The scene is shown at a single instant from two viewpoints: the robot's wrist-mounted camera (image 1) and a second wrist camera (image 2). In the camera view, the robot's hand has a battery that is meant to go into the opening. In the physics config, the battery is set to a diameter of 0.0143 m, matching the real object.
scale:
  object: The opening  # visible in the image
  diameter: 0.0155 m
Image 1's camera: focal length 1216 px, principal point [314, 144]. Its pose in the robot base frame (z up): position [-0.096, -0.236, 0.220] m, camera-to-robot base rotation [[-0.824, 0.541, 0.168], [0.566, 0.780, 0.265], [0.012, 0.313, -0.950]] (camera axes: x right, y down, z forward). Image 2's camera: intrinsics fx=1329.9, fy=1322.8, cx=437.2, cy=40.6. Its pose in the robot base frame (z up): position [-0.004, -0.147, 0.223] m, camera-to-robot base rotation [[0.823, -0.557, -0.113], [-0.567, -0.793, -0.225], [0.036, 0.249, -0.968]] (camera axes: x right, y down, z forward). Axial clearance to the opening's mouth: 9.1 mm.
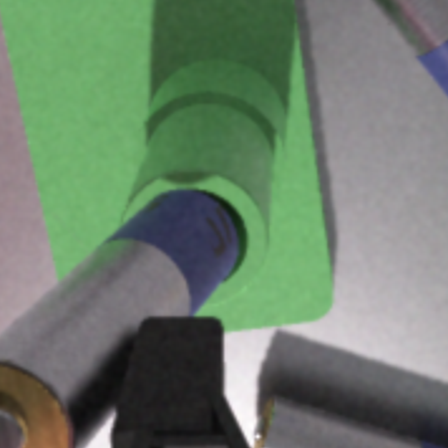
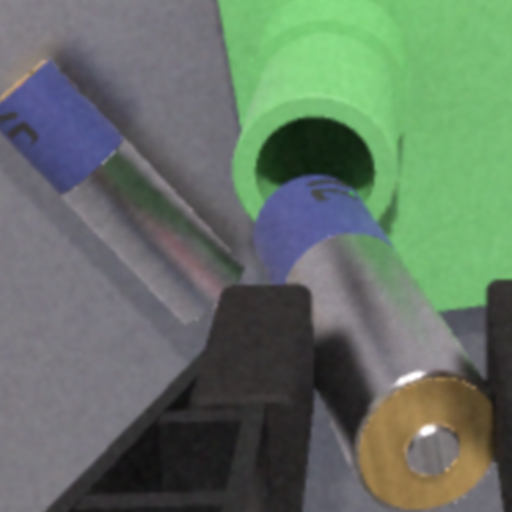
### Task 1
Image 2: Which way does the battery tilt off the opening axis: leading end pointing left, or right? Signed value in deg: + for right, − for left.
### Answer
-15
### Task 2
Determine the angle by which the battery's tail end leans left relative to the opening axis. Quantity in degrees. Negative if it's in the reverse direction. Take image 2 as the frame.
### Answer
-15
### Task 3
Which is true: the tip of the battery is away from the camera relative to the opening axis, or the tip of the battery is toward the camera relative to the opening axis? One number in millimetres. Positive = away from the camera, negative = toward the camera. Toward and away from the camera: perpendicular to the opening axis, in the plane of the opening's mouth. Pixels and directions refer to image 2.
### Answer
4.0
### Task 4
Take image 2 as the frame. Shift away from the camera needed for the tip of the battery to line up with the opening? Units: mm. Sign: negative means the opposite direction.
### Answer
-4.0
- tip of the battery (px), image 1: [187, 238]
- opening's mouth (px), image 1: [193, 240]
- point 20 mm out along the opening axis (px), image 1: [180, 302]
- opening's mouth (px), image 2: [315, 173]
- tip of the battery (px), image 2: [310, 228]
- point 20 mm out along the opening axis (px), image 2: [305, 233]
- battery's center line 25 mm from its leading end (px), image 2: [360, 319]
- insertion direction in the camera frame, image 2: [-0.04, -0.25, 0.97]
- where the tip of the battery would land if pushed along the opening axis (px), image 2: [314, 201]
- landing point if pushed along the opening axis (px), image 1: [193, 213]
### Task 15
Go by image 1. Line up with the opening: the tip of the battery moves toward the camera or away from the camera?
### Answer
away
